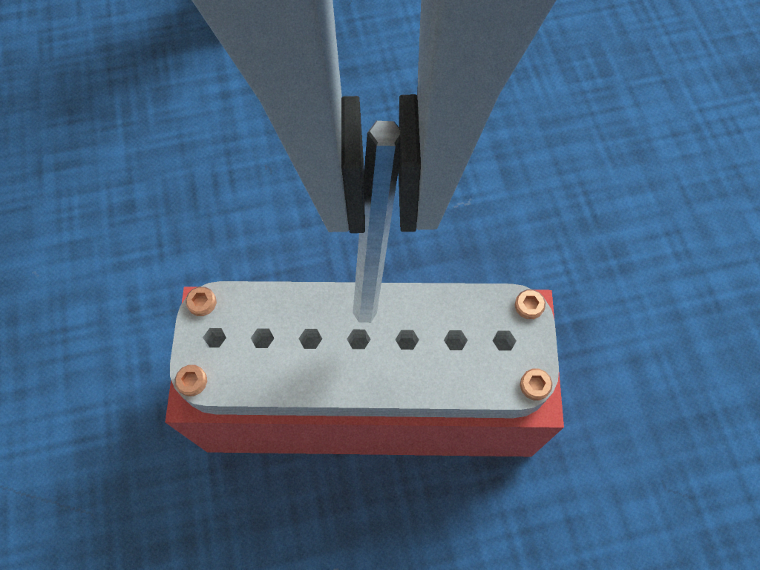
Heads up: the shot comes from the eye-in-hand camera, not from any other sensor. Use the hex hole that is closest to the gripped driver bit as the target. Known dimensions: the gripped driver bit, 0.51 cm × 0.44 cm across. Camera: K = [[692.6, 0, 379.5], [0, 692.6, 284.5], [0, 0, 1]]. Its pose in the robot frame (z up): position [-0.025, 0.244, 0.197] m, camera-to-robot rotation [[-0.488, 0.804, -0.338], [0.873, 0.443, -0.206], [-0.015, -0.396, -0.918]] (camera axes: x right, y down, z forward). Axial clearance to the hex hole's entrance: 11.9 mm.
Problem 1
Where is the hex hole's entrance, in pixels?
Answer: (358, 339)

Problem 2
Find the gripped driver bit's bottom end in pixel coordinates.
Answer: (364, 313)

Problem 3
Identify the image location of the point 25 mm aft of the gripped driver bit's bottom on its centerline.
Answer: (371, 254)

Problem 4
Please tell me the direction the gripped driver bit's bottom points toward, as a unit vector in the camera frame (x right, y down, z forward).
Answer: [-0.07, 0.47, 0.88]

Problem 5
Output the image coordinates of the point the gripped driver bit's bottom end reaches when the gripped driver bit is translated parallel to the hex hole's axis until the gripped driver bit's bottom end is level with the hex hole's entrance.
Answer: (366, 332)

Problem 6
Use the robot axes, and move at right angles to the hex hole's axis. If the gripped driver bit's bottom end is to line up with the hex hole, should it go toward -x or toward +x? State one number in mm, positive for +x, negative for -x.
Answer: 2.3

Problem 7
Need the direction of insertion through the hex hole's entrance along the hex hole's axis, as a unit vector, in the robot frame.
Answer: [0.00, 0.00, -1.00]

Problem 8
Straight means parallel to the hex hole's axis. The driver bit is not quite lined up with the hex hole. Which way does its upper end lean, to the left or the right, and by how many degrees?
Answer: To the right, 5.3°

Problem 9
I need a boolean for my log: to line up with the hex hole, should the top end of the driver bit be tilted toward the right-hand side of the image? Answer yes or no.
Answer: no

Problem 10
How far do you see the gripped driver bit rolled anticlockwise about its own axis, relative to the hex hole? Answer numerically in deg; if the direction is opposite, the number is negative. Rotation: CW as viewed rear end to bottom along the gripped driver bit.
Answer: 2.1

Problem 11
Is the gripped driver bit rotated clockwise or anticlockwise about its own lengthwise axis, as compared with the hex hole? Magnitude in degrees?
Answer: 2.1° anticlockwise

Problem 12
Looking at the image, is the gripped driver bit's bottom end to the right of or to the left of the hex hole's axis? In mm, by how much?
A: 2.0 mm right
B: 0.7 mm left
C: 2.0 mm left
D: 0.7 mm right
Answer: A

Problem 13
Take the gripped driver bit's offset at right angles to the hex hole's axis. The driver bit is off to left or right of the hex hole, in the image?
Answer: Right

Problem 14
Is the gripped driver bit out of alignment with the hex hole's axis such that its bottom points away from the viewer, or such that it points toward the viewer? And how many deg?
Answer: 4.0° toward

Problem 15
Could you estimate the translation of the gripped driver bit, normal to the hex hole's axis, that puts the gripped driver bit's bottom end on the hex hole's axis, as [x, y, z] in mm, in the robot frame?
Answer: [2.3, -0.7, 0.0]

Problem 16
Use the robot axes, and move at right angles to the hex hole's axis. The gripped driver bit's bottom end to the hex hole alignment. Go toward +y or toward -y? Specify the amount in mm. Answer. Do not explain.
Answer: 0.7 mm -y

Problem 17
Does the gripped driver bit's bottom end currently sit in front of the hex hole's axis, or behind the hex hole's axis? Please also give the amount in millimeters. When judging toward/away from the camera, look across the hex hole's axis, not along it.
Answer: 1.4 mm behind

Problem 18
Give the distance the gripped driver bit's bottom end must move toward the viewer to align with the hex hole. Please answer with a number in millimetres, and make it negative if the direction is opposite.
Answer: 1.4
